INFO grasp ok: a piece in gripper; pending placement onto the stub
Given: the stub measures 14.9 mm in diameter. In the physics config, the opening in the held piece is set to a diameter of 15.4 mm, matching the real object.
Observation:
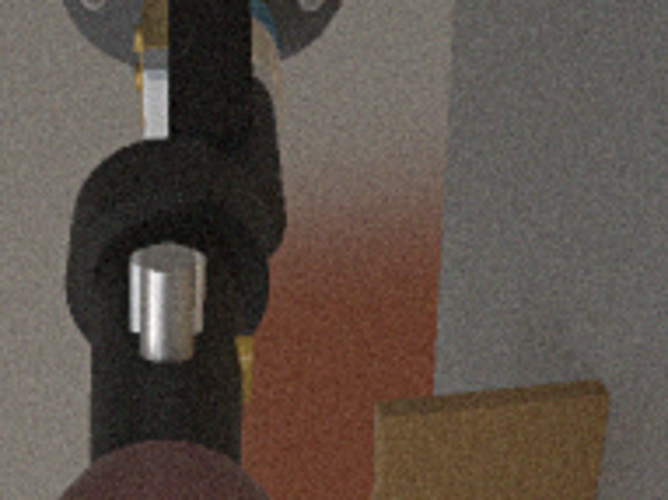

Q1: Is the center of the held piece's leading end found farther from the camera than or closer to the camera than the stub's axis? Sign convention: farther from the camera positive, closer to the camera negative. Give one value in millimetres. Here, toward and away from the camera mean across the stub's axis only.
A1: -3.3
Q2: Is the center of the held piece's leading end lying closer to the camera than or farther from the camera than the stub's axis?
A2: Closer
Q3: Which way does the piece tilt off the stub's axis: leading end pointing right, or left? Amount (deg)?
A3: 0 deg
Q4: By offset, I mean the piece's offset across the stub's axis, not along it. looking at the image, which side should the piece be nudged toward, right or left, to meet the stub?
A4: right
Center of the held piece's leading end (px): (168, 230)
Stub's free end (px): (233, 232)
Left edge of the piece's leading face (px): (72, 234)
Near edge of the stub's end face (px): (233, 194)
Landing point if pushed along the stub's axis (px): (168, 212)
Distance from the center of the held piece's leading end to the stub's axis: 9.4 mm
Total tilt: 0 deg
